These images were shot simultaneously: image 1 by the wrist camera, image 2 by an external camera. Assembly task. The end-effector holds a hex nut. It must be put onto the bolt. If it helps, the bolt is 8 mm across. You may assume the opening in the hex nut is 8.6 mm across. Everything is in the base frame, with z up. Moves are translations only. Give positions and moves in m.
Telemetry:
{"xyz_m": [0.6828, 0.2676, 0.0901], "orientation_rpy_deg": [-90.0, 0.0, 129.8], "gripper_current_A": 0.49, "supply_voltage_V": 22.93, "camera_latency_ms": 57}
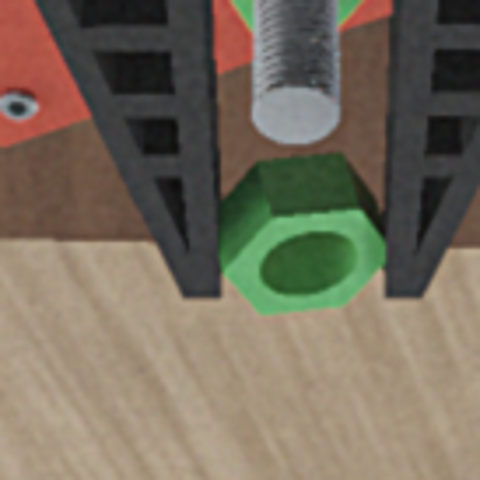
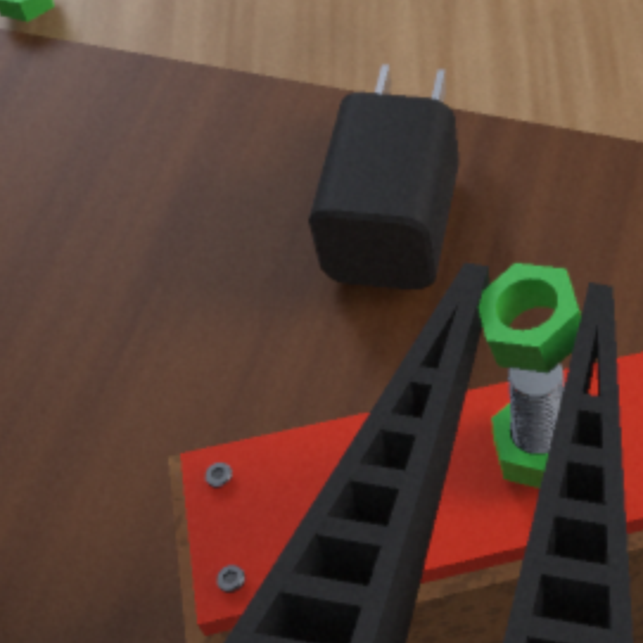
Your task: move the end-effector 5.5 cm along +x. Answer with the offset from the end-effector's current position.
[0.0550, 0.0000, 0.0000]
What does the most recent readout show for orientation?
[-90.0, 0.0, 129.8]
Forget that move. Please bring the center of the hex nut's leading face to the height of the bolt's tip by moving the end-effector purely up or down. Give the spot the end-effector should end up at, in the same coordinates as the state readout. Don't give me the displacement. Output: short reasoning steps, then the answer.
Now at [0.6828, 0.2676, 0.0901]
Move by [0.0000, 0.0000, -0.0098]
x: 0.6828 + 0.0000 = 0.6828
y: 0.2676 + 0.0000 = 0.2676
z: 0.0901 - 0.0098 = 0.0803
Answer: [0.6828, 0.2676, 0.0803]
